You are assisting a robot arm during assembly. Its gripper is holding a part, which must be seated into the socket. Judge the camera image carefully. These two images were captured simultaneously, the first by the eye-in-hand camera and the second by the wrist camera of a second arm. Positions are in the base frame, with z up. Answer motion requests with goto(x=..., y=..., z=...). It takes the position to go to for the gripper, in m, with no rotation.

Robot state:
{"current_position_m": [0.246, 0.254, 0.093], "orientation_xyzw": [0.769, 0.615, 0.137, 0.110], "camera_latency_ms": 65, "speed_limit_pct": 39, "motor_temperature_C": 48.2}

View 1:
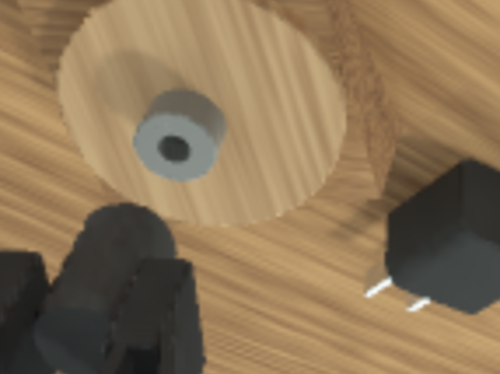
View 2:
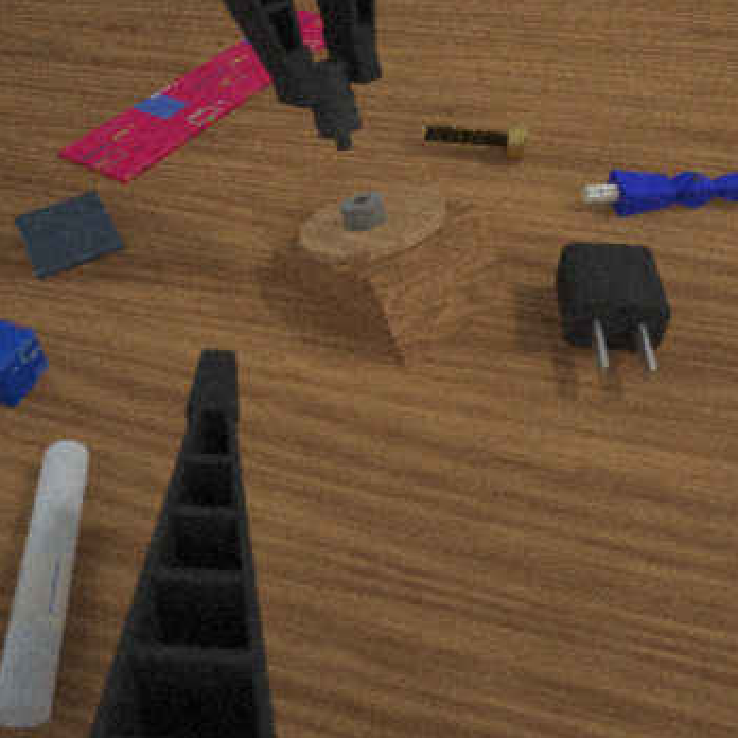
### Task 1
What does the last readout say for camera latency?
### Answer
65 ms

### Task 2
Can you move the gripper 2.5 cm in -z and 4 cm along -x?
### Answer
goto(x=0.206, y=0.254, z=0.068)
